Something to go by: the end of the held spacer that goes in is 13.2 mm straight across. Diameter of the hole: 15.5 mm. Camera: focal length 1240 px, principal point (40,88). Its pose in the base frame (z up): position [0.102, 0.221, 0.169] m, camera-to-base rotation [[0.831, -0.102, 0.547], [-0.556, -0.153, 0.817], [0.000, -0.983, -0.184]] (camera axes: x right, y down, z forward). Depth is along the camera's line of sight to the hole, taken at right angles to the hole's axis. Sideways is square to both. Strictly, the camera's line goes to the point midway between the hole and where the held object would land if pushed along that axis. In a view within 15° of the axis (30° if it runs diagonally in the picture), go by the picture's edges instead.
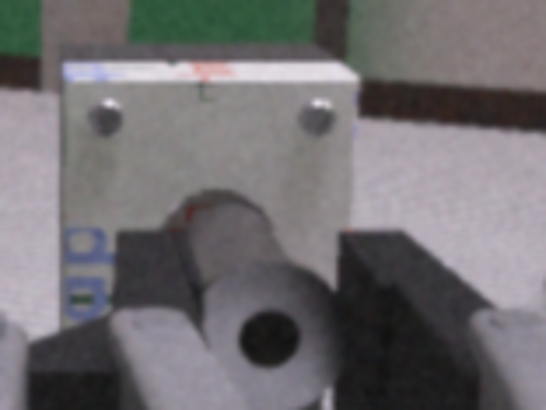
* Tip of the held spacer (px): (227,251)
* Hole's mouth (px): (216,246)
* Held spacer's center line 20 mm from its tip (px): (252,304)
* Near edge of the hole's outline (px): (193,197)
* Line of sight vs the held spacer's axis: 19.9°
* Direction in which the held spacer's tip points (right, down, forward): [0.00, -0.18, 0.98]
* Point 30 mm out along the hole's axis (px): (252,328)
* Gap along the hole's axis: 3.5 mm
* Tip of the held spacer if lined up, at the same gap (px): (219,254)
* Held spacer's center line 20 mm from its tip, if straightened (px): (252,304)
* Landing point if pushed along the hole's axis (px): (223,243)
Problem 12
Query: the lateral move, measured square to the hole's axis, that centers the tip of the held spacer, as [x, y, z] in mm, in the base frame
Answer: [-0.9, 0.6, -0.5]
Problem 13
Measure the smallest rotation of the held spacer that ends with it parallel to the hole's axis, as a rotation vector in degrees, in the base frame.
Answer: [0, 0, 0]
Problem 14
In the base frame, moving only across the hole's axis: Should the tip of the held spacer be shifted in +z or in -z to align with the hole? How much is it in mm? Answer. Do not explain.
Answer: 0.5 mm -z
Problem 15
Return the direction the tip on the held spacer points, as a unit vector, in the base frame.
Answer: [0.56, 0.83, 0.00]
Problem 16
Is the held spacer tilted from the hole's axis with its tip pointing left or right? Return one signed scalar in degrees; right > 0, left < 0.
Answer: 0.0
